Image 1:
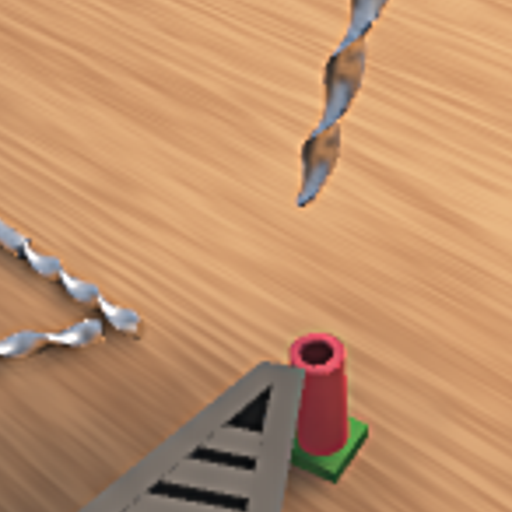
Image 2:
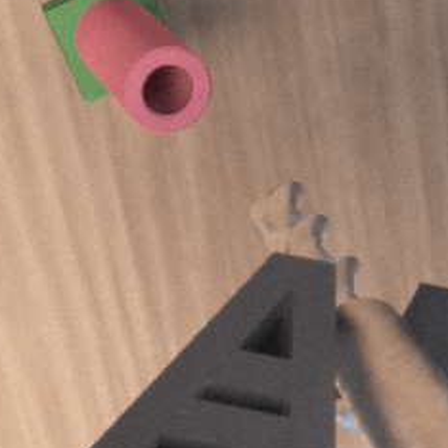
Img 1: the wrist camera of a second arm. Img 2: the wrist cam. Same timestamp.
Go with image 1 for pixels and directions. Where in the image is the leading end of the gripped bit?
[306, 197]

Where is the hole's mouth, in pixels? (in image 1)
[316, 351]

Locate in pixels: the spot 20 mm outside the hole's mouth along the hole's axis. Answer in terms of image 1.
[311, 272]

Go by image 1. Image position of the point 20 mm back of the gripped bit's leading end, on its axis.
[338, 89]

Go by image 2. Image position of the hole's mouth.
[169, 91]

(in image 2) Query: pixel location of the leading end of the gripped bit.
[277, 202]

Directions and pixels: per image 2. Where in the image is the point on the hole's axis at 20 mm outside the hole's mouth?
[224, 147]

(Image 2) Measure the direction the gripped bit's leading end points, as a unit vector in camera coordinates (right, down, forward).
[-0.06, -0.20, 0.98]

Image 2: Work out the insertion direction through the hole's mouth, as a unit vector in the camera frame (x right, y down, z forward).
[-0.29, -0.35, 0.89]

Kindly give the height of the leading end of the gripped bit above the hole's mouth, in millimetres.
36

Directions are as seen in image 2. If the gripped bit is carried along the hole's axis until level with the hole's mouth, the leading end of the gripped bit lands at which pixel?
[168, 91]

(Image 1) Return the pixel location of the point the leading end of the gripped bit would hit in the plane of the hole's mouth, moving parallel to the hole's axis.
[317, 351]

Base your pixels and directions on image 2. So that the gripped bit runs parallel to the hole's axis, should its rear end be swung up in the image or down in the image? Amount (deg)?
10 deg down

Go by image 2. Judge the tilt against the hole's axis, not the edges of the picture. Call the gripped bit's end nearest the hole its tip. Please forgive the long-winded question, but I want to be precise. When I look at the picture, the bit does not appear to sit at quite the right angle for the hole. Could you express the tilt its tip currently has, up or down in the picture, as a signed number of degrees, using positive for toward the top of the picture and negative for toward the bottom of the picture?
-10°

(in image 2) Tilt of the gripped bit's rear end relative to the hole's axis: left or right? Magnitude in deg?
13 deg left

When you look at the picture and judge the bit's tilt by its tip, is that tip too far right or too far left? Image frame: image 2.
The tip is too far right.
